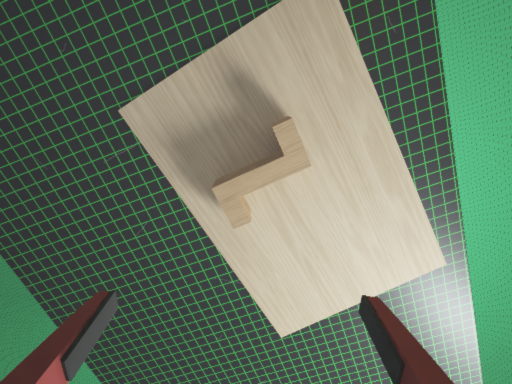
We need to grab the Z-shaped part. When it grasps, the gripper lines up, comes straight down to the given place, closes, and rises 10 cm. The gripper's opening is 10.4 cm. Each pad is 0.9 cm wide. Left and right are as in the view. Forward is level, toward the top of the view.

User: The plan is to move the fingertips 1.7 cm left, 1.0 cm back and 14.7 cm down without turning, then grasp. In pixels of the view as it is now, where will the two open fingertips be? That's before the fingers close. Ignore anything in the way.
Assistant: [174, 198] and [283, 200]

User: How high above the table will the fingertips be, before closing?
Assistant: 3.4 cm

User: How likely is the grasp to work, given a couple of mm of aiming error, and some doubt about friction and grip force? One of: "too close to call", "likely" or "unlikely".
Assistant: unlikely

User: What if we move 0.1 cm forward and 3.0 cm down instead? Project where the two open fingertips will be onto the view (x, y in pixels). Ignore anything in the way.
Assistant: [143, 258] and [339, 262]

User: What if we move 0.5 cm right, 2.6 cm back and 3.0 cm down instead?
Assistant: [159, 300] and [344, 303]

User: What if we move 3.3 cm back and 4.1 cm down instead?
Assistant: [158, 295] and [328, 298]

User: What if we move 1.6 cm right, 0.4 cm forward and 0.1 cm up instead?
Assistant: [152, 293] and [398, 298]
